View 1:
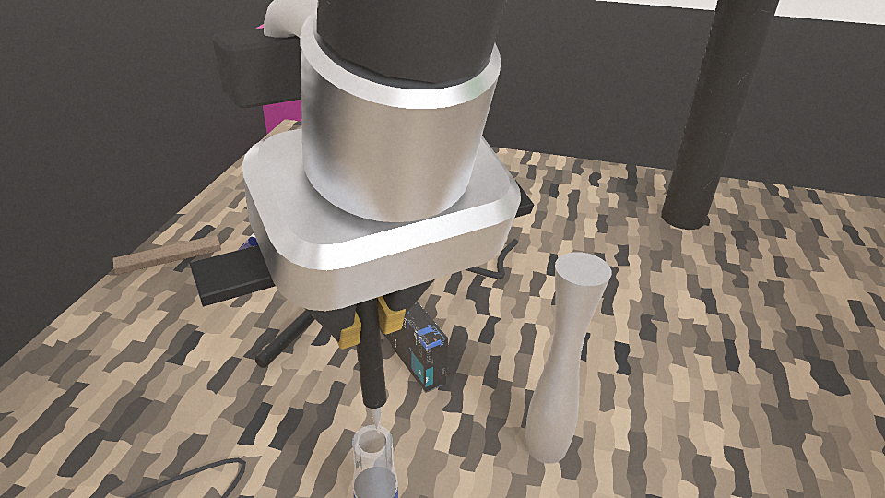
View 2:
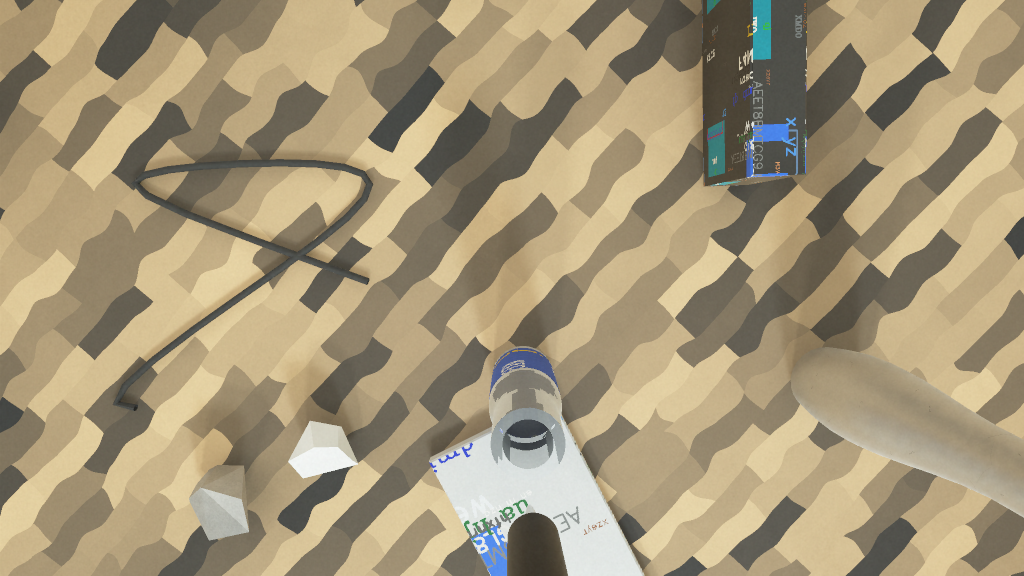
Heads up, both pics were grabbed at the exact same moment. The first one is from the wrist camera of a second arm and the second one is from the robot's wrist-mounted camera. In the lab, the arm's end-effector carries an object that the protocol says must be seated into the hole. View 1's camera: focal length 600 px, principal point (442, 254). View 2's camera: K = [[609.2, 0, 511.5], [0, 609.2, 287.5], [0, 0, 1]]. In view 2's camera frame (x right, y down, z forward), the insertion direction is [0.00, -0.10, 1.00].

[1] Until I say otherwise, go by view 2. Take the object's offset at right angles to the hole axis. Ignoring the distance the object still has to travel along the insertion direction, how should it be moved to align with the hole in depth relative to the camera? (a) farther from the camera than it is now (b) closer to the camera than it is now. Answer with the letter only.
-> b
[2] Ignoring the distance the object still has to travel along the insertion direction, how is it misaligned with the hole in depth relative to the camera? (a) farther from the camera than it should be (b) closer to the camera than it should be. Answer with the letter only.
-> a
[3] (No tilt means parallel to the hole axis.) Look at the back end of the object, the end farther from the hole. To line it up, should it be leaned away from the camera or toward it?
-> Away
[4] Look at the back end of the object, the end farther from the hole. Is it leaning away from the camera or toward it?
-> Toward it
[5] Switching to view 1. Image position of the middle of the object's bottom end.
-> (378, 432)
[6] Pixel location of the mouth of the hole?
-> (372, 441)
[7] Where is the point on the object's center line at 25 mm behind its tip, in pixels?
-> (374, 392)
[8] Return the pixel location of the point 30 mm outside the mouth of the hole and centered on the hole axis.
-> (369, 402)
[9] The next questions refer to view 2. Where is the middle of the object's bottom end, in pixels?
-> (529, 506)
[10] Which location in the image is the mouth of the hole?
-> (528, 444)
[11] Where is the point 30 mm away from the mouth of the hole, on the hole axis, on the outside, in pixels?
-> (531, 491)
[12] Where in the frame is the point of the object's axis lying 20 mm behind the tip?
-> (533, 537)
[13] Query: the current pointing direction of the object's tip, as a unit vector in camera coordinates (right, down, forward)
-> [-0.01, 0.03, 1.00]
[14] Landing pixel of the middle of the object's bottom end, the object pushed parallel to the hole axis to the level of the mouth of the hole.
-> (527, 477)
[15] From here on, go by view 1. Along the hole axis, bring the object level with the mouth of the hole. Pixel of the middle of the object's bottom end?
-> (379, 455)
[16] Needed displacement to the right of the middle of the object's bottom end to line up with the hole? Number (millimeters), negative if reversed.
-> -3.2
